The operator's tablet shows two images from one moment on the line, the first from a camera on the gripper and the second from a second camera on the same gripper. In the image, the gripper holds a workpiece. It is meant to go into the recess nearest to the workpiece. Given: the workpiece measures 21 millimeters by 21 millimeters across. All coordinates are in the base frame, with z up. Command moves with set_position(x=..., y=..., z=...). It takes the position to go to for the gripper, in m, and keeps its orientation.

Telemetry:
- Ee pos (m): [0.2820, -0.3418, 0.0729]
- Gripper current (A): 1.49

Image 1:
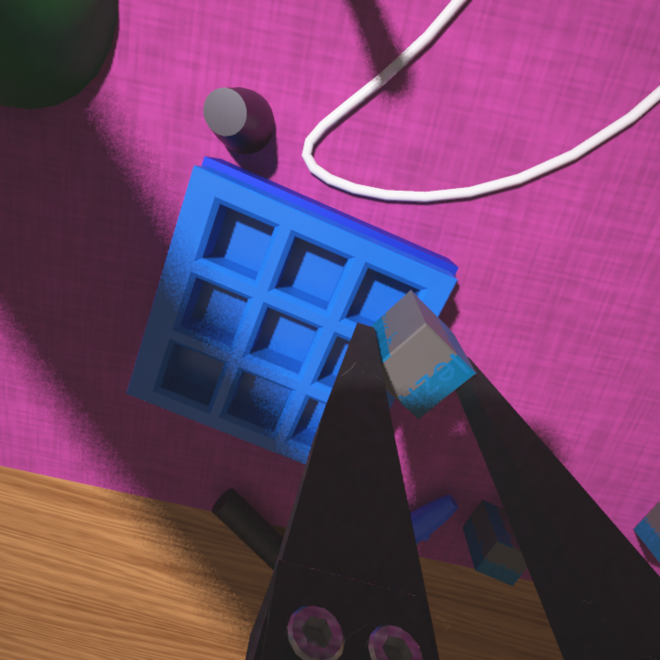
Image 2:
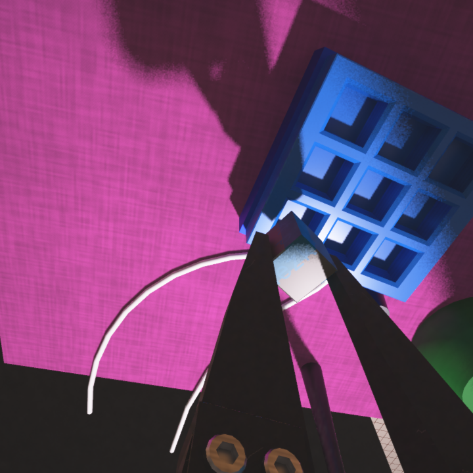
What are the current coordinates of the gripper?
[0.2820, -0.3418, 0.0729]
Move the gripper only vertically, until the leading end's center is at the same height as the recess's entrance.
set_position(x=0.2820, y=-0.3418, z=0.0505)
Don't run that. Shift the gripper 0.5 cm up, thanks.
set_position(x=0.2820, y=-0.3418, z=0.0779)
